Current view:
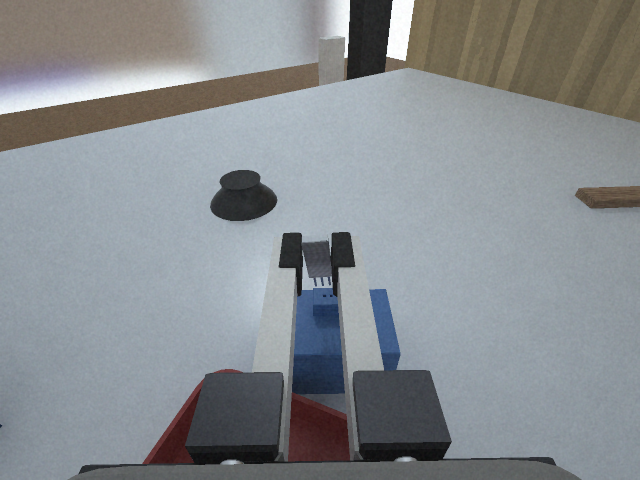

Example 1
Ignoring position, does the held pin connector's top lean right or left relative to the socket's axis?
Left
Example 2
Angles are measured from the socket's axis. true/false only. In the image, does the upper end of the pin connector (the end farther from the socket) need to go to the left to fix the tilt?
false
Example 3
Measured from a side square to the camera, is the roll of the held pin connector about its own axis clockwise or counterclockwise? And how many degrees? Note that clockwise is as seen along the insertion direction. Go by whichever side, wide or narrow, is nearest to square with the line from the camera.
8° clockwise
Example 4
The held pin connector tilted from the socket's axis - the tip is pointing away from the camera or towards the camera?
Away
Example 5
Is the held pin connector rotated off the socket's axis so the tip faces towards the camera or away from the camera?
Away
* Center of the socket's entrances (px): (331, 295)
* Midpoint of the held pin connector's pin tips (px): (323, 284)
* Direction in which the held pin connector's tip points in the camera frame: [0.12, 0.70, 0.70]
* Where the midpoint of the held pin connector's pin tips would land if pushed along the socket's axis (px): (322, 297)
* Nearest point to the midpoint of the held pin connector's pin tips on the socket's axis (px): (331, 283)
